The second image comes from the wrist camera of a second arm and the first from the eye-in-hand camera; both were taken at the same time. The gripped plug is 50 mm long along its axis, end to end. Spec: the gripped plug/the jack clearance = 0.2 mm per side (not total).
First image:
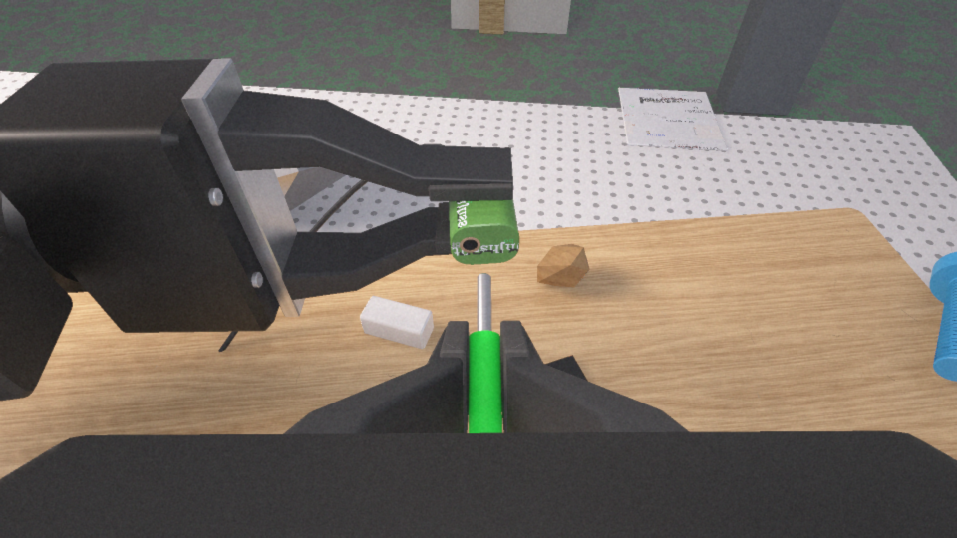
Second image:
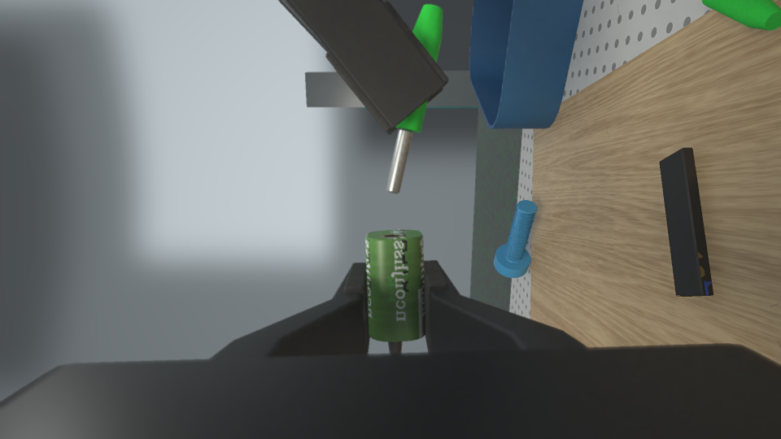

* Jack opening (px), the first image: (470, 244)
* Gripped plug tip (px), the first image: (484, 275)
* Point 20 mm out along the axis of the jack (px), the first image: (473, 297)
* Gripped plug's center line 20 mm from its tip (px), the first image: (484, 343)
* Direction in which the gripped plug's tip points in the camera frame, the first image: [0.00, -0.87, 0.49]
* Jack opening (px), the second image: (391, 236)
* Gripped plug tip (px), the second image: (392, 192)
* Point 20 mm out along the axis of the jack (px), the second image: (389, 163)
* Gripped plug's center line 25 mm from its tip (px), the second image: (411, 103)
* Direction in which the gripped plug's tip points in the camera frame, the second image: [-0.21, 0.96, 0.15]
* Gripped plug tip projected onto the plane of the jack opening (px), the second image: (393, 234)
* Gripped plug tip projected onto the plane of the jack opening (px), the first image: (481, 245)
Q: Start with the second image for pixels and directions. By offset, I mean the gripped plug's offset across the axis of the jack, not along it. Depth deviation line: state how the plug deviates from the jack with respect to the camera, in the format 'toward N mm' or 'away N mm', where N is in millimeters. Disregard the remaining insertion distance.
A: away 3 mm
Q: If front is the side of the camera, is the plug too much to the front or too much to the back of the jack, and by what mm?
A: Too much to the back, 3 mm.
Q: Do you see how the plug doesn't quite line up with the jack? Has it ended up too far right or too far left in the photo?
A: It's ended up too far right.
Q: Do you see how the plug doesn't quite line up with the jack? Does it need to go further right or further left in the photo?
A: It needs to go further left.
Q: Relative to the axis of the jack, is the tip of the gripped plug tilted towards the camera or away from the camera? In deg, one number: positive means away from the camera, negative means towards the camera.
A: 4
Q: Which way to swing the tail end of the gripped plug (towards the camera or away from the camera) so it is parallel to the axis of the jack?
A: Away
